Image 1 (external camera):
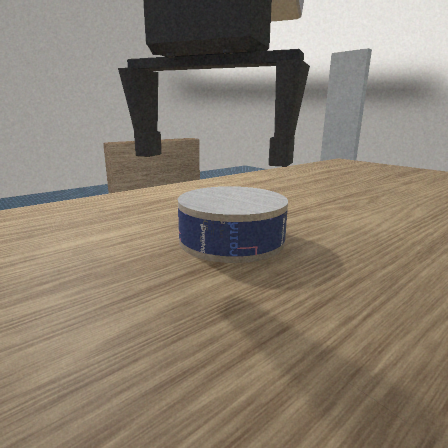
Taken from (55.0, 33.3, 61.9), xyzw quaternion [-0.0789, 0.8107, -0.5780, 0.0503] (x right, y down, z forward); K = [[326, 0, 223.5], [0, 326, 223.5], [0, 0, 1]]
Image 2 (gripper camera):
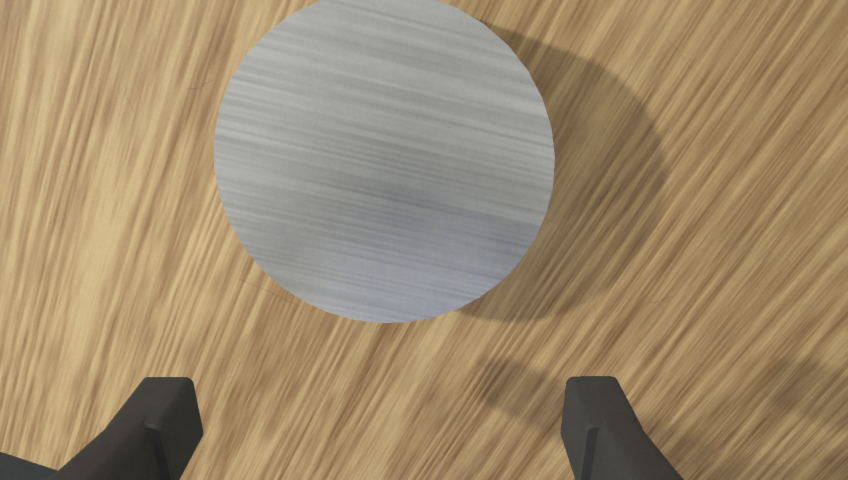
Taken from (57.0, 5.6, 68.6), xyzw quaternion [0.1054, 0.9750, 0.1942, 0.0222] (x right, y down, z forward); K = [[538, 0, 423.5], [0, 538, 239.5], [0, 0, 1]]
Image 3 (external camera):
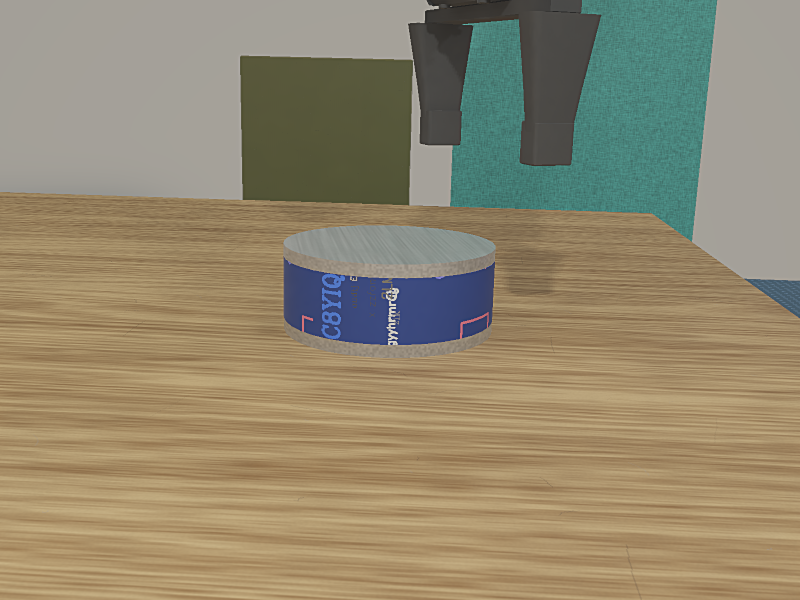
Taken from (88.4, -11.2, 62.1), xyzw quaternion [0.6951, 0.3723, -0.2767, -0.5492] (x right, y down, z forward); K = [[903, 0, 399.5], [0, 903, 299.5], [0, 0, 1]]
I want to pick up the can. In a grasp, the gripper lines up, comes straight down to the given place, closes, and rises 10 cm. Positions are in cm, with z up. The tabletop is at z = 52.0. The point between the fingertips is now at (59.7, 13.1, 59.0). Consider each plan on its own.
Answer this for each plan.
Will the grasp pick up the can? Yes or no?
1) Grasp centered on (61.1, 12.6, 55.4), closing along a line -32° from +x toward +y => No
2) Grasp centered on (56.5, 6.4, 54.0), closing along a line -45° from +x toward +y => No
